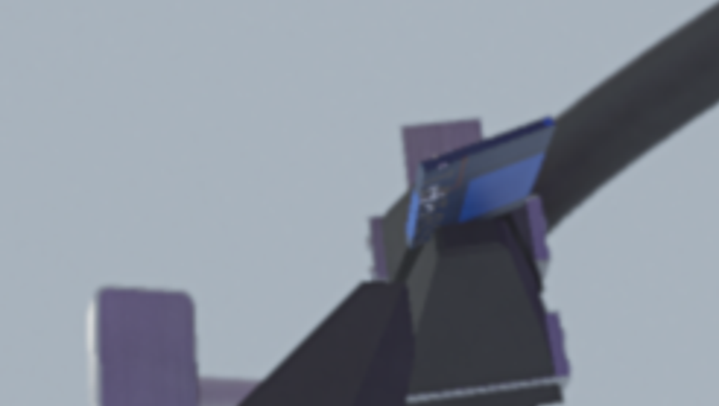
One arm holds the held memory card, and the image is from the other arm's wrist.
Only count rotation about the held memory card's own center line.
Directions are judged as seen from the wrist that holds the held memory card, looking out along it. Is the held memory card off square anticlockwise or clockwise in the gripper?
Clockwise

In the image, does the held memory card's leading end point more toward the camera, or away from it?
Toward
